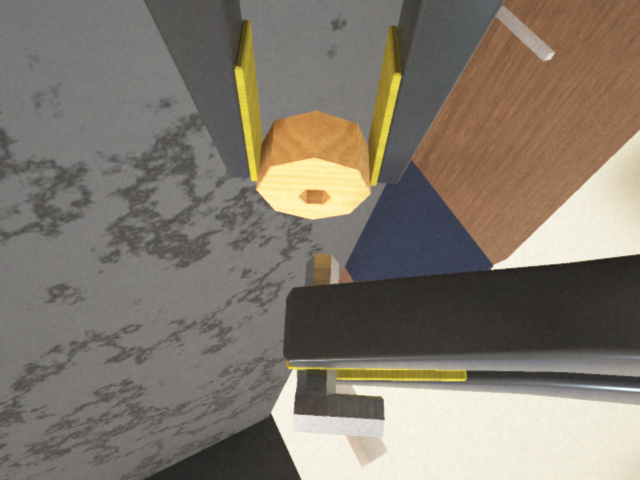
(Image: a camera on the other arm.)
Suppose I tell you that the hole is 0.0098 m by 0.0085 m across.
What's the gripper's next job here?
Tilt the held workpiece's back end 15° away from the camera, pivoting on its tip. Shift the held workpiece 0.0029 m left. Then slide it straight in.
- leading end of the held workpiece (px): (322, 261)
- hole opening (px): (314, 198)
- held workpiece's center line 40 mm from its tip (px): (315, 405)
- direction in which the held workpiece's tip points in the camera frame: [0.06, -0.75, 0.66]
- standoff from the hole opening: 0.0203 m
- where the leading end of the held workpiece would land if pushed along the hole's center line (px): (324, 197)
